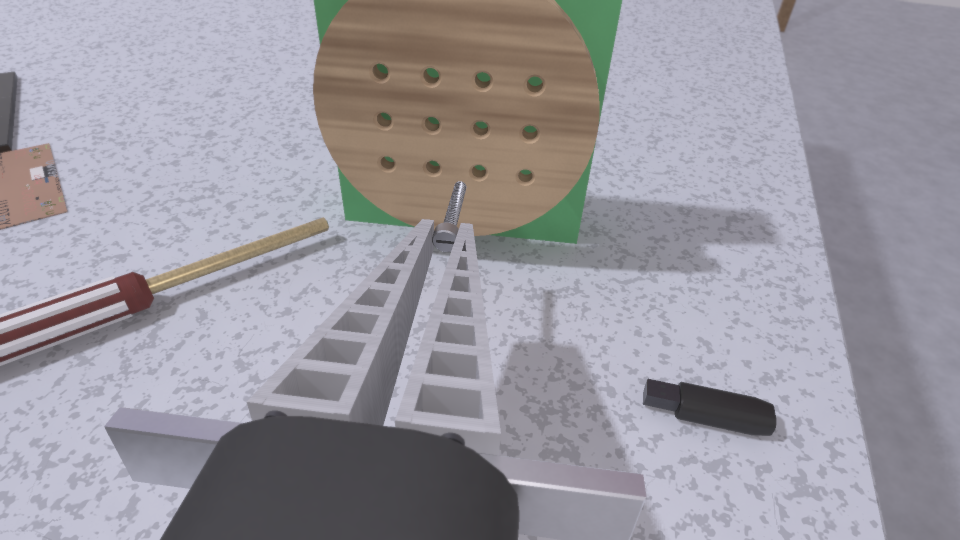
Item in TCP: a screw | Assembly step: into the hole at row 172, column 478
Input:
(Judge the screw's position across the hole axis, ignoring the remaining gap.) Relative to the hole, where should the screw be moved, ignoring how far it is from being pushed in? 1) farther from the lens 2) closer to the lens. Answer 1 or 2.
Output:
1
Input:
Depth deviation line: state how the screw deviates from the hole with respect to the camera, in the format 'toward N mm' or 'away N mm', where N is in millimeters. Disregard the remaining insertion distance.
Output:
toward 5 mm
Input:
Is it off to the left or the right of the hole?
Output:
left
